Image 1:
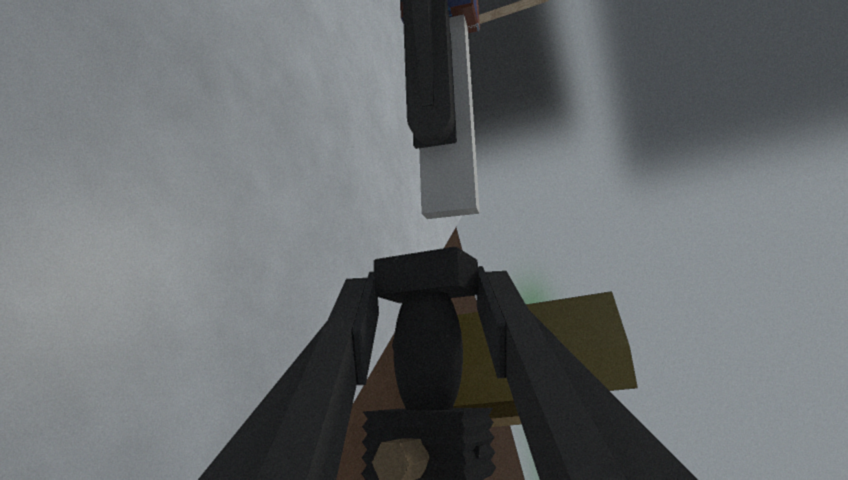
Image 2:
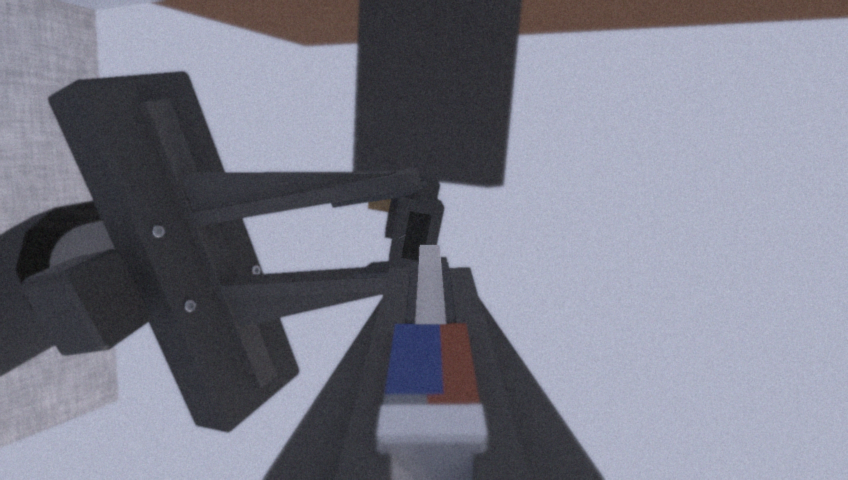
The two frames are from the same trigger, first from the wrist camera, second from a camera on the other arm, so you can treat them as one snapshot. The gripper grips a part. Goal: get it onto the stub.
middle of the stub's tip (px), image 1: [450, 213]
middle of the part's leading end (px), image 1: [425, 259]
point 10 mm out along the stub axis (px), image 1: [452, 252]
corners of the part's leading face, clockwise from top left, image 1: [371, 259], [456, 245], [478, 259], [400, 270]
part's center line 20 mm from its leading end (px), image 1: [427, 343]
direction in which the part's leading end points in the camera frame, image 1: [-0.02, -0.95, 0.31]
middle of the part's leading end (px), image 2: [416, 236]
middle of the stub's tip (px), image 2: [430, 268]
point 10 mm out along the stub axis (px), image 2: [429, 257]
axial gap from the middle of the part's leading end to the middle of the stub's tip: 12.1 mm
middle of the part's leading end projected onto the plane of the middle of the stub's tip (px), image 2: [415, 248]
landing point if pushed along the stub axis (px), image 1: [424, 211]

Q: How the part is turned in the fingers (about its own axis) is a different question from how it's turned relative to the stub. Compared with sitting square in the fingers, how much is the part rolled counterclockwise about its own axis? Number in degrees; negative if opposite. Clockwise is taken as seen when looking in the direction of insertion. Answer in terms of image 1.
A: 26

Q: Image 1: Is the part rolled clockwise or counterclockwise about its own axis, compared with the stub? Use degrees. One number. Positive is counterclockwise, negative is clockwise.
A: 12

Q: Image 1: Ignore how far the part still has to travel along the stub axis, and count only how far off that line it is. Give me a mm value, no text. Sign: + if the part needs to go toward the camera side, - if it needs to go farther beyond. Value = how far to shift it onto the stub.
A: -2.7

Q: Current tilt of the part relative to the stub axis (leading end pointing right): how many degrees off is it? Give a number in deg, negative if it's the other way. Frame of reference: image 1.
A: 1

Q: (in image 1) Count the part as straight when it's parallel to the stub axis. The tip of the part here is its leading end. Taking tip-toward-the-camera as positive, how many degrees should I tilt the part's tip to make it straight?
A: 4 degrees

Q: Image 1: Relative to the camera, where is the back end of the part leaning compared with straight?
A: Toward the camera
